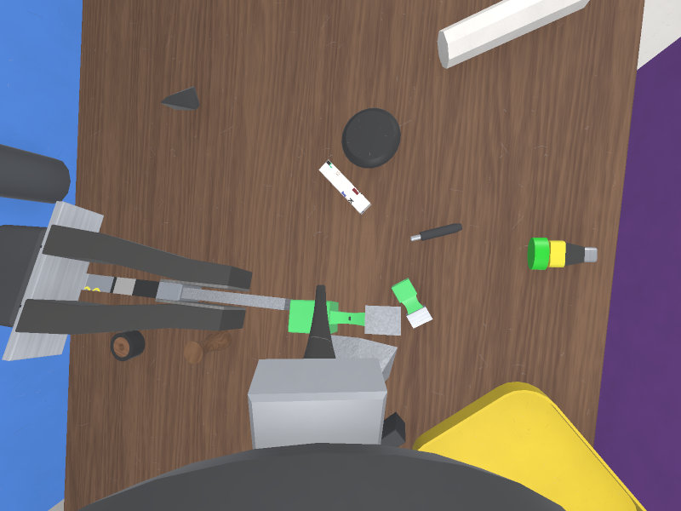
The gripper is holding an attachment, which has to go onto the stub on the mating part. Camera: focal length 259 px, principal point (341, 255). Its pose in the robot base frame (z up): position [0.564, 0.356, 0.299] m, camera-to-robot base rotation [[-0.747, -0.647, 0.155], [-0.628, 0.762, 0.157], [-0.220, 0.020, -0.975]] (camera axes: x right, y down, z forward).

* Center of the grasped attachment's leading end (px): (296, 315)
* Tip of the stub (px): (289, 304)
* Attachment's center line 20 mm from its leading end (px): (337, 317)
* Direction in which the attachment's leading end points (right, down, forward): [-0.98, 0.00, 0.18]
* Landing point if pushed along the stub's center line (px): (287, 314)
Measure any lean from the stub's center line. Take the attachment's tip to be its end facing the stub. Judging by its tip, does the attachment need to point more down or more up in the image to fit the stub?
up
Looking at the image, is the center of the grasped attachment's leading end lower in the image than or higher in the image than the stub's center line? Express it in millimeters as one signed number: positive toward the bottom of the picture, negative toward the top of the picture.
5
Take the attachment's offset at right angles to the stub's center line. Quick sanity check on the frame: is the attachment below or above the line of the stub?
Below
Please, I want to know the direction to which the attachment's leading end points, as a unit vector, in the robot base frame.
[0.77, 0.64, 0.04]
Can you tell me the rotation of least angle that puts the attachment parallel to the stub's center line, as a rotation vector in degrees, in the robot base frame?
[0, 1, -4]
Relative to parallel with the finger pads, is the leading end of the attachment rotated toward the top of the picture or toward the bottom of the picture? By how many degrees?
5° down
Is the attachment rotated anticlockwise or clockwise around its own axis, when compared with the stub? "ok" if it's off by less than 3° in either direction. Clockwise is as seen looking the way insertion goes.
ok
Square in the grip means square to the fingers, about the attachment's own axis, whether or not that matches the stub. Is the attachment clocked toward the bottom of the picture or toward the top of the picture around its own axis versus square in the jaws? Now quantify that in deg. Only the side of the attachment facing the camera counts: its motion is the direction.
30° up
